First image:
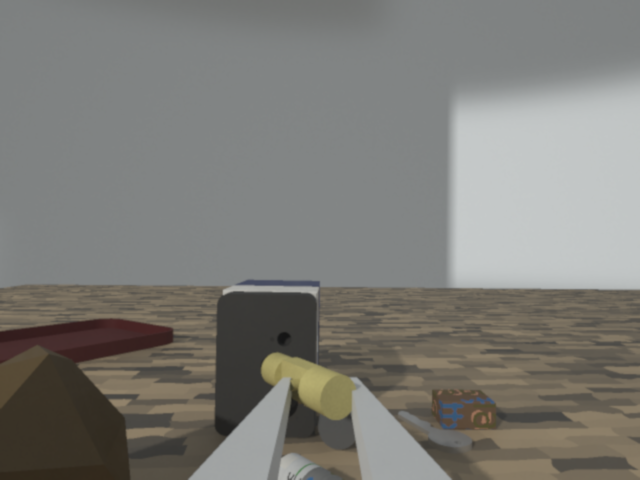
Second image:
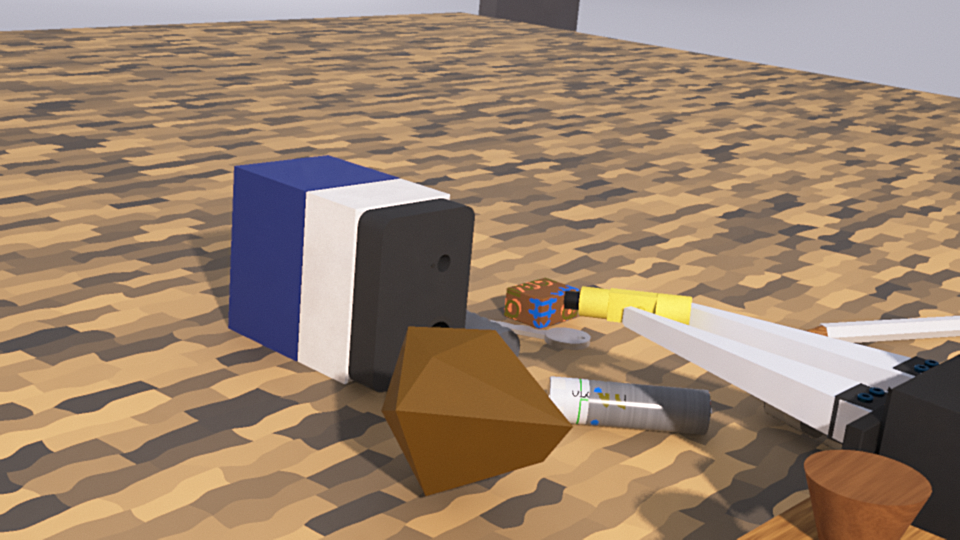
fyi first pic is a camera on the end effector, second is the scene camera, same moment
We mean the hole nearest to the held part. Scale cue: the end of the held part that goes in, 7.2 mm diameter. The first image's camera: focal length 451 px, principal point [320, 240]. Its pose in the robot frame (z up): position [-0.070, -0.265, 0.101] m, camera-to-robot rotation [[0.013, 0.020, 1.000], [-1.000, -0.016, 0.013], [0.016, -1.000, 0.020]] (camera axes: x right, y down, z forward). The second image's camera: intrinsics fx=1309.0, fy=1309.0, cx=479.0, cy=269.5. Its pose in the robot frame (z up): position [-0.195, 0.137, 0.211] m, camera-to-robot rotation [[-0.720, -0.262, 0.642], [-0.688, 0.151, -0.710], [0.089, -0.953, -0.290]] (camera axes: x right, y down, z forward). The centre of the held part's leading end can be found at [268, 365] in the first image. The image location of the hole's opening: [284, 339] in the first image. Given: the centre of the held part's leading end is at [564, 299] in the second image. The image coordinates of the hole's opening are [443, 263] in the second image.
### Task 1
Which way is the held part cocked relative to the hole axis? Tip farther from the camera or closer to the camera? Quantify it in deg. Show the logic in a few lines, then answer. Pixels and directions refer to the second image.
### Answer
If it were straight, the held part would be seen about 54° from end-on
It's seen about 84° from end-on
Its rear end leans 84 - 54 = 30° farther from the camera, so its tip points closer to the camera
Answer: closer, 30°
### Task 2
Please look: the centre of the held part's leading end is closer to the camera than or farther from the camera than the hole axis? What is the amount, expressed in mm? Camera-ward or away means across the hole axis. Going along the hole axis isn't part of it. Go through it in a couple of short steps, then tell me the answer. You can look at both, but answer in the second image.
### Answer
The second image: tip at [564, 299], hole at [443, 263]
The first image: tip at [268, 365], hole at [284, 339]
Let g be the gap along the axis, d the offset away from the second image's camera, and s the offset downward in the second image
s ≈ -3.1 mm
In the second image it looks 48.8 mm out along the axis: 0.75 g + 0.66 d = 48.8
In the first image it looks -1.4 mm across the axis (right is positive): 1.0 d + 0.02 s = -1.4
Solving: g = 66.2 mm, d = -1.3 mm
Answer: closer, 1.3 mm
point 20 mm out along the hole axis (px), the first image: [280, 347]
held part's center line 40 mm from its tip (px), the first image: [323, 390]
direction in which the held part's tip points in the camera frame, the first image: [-0.52, 0.04, 0.85]
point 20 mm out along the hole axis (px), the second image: [478, 275]
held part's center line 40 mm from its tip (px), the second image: [668, 311]
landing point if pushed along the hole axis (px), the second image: [444, 255]
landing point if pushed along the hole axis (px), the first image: [284, 333]
